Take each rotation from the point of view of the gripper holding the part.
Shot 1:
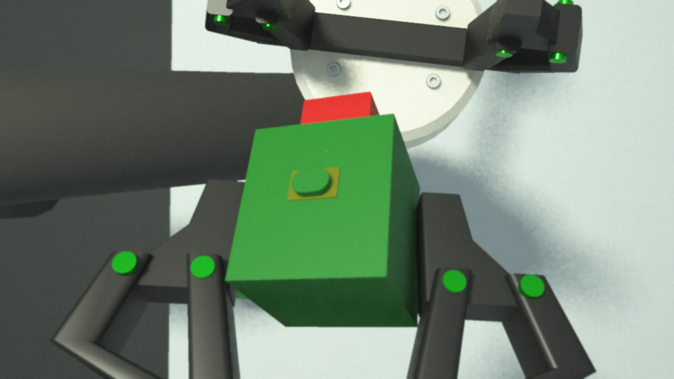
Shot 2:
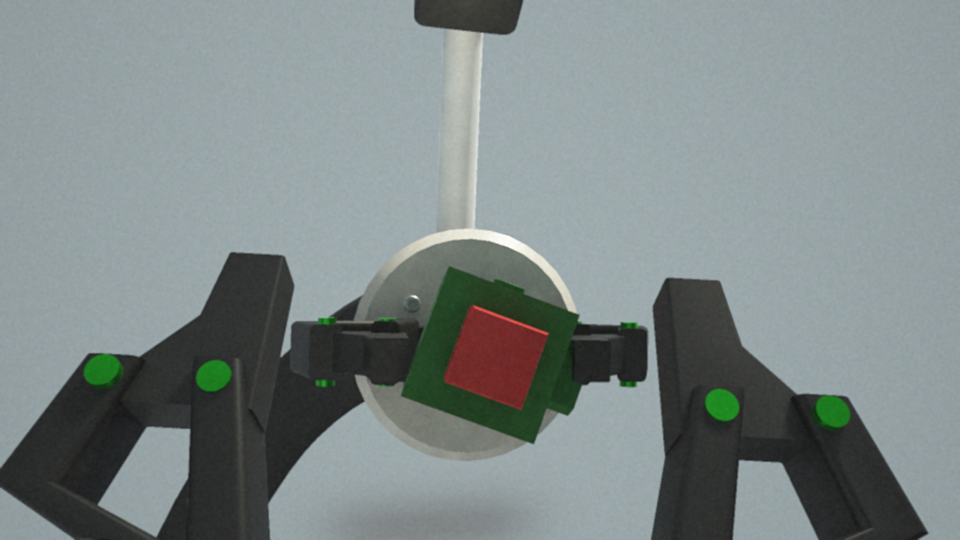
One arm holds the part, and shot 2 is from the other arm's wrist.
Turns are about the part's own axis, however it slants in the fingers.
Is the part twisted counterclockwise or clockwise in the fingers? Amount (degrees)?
19.4 deg counterclockwise
